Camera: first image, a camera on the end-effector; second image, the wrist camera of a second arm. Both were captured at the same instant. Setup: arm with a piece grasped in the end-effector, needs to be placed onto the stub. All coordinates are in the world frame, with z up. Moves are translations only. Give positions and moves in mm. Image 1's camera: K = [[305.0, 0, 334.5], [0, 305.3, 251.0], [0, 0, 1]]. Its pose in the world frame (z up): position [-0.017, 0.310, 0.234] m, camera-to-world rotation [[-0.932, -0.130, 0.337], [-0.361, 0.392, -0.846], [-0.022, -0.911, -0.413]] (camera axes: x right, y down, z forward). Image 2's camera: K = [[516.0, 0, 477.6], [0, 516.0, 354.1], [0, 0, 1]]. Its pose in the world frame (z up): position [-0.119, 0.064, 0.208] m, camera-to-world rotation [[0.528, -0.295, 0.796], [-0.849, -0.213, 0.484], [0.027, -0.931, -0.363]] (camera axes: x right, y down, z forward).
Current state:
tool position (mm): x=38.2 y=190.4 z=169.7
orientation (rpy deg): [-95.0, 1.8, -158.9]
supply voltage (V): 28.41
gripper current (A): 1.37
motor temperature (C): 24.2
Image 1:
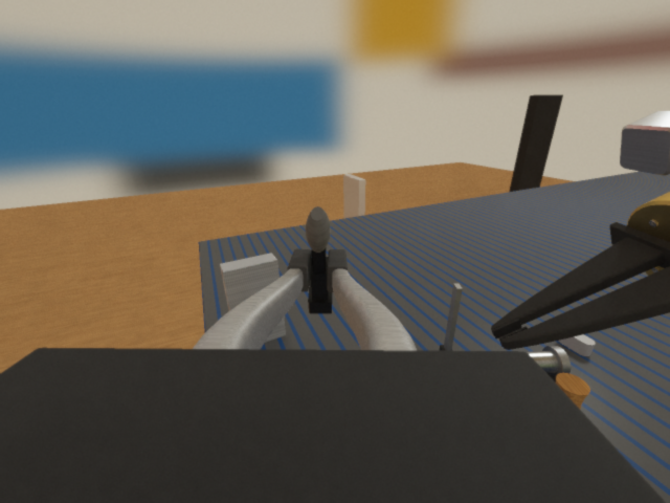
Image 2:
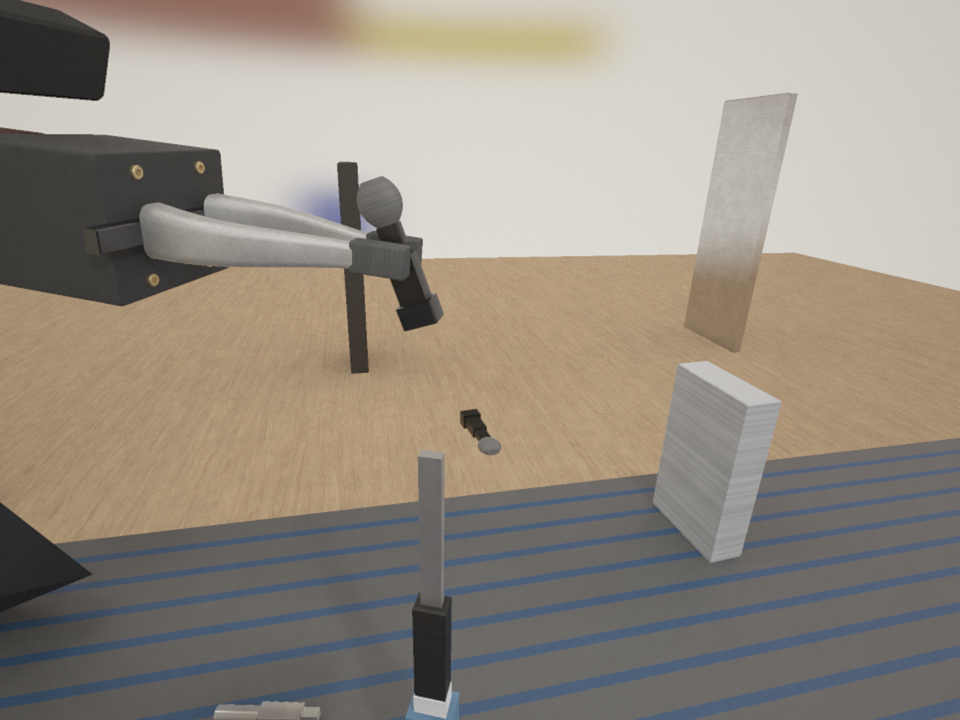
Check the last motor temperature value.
24.2 C

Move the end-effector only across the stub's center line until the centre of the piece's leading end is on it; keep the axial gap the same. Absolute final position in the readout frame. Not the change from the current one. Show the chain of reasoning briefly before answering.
Now at x=38.2 y=190.4 z=169.7
Move by x=-67.8 y=-54.0 z=0.0
x: 38.2 - 67.8 = -29.6
y: 190.4 - 54.0 = 136.4
z: 169.7 + 0.0 = 169.7
Answer: x=-29.6 y=136.4 z=169.7
